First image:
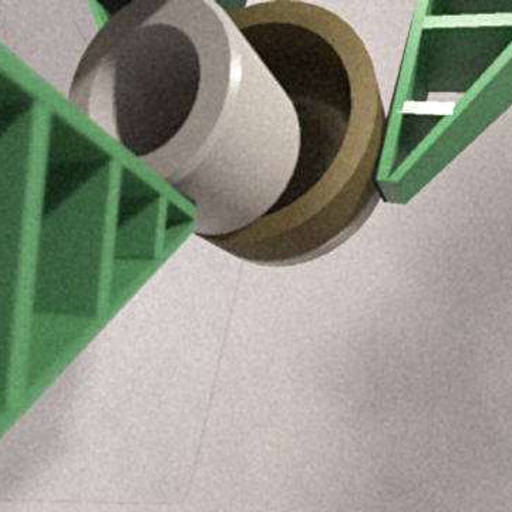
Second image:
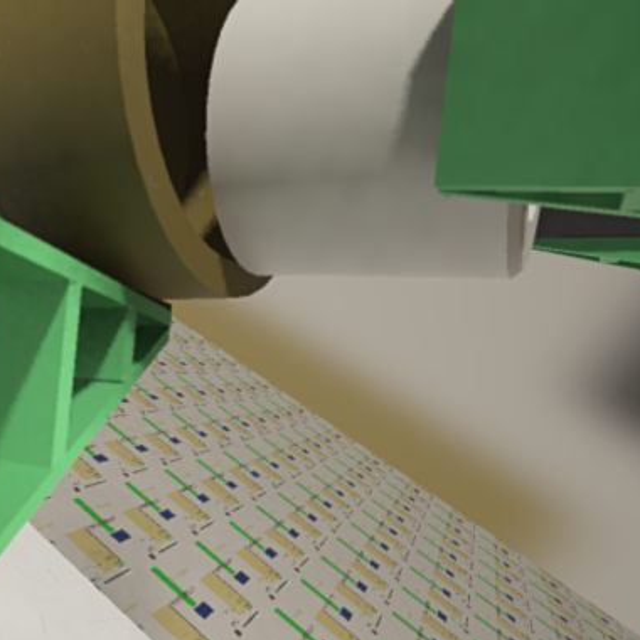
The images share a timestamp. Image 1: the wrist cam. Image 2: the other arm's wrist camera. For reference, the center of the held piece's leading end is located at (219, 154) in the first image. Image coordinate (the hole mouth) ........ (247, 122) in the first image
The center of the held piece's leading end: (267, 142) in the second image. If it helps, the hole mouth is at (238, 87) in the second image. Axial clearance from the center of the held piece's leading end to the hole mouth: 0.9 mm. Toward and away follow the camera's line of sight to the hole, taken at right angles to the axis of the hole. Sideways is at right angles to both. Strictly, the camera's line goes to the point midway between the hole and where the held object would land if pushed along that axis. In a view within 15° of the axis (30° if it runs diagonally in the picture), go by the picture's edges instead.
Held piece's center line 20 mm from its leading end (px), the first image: (155, 103)
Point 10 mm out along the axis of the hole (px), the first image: (225, 94)
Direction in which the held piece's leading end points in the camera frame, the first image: [0.53, 0.05, 0.85]
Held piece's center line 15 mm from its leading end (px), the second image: (430, 124)
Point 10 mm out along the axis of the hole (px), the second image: (346, 63)
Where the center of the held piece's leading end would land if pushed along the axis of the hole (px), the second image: (259, 143)
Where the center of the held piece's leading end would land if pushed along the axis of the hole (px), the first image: (221, 156)
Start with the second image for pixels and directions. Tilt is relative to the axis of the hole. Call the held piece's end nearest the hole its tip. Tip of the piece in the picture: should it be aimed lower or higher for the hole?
lower
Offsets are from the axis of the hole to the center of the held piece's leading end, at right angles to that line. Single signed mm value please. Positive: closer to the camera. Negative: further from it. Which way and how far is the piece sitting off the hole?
-3.7
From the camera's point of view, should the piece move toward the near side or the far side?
Toward the near side.
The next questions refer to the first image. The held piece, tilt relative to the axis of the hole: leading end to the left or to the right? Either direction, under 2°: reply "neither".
Right
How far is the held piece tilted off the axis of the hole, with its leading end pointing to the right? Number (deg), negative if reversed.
2.9
